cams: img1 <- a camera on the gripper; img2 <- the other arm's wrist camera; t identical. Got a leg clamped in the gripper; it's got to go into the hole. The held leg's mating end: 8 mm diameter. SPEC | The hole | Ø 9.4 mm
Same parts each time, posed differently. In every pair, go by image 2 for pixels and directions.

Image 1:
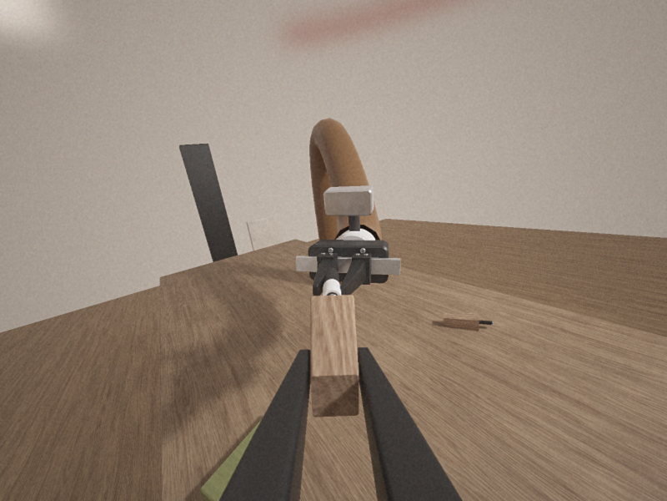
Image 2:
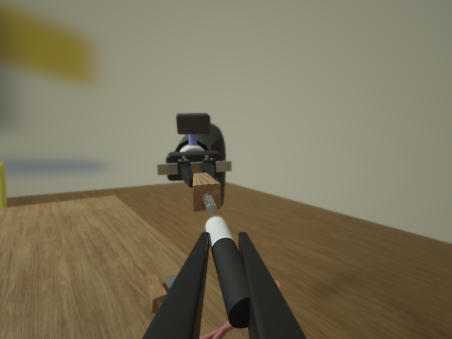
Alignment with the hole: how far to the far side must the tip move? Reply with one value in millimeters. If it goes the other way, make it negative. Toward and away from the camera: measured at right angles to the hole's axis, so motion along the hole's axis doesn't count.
5.1

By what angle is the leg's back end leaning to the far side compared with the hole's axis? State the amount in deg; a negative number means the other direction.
0

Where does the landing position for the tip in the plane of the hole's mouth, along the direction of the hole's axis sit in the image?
[215, 218]

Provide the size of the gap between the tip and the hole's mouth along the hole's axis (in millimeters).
14.5 mm

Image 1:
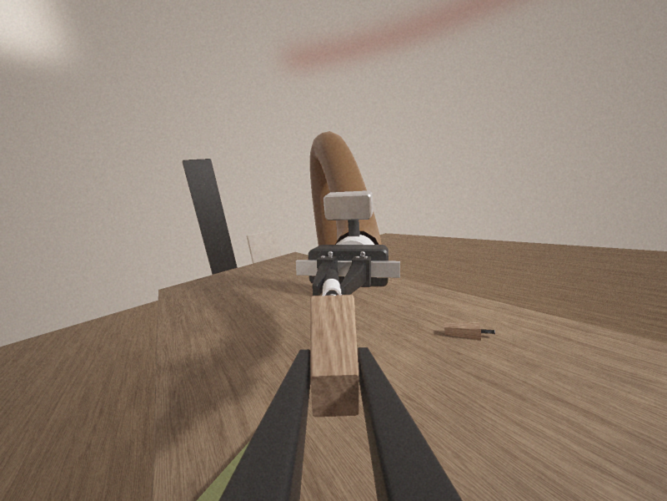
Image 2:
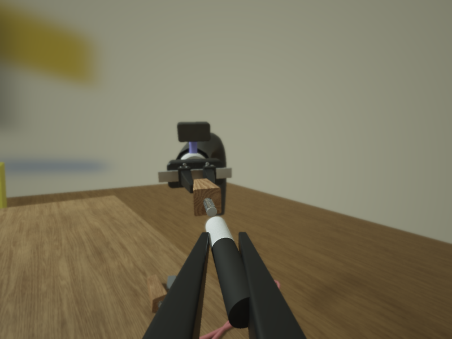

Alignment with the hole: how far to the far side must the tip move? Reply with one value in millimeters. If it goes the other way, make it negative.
2.7

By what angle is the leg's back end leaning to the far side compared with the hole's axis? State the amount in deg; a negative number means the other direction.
3

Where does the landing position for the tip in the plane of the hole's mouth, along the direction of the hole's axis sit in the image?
[215, 222]

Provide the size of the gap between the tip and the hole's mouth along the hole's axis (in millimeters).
14.2 mm
